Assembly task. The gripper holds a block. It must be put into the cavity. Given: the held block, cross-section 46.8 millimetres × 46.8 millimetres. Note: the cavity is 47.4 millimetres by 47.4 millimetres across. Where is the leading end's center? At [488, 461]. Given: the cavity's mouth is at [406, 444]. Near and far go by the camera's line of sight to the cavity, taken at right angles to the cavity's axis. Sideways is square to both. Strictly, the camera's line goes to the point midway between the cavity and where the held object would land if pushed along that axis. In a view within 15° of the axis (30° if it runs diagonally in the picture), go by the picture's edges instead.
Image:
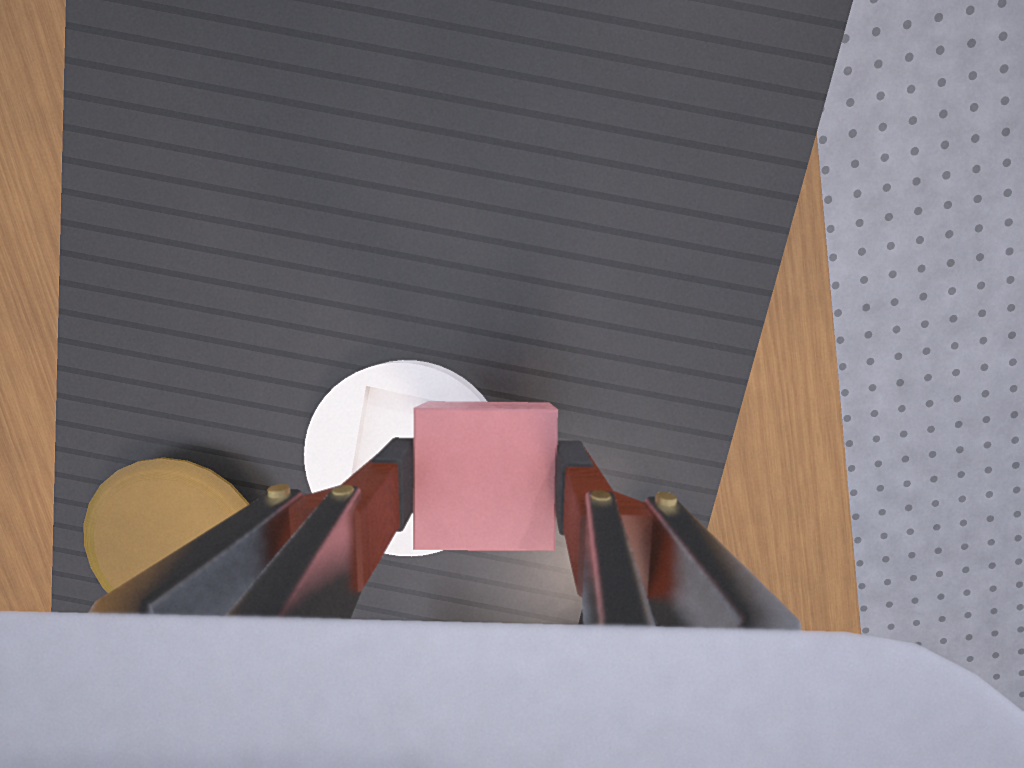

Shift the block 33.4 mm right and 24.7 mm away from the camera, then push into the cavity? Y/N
No. That move goes the wrong way. Tilt the block's rear end 7° away from the camera, pivoting on its leading end. Turn it 11° clockwise, as seen from its rear end. Shift the block 33.4 mm left and 24.7 mm away from the camera. Then push it straight in.
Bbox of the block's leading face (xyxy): [429, 402, 546, 518]
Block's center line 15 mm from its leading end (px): [486, 470]
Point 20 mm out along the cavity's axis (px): [394, 458]
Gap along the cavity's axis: 34.0 mm
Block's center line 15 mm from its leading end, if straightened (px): [484, 475]
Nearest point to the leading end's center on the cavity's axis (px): [383, 469]
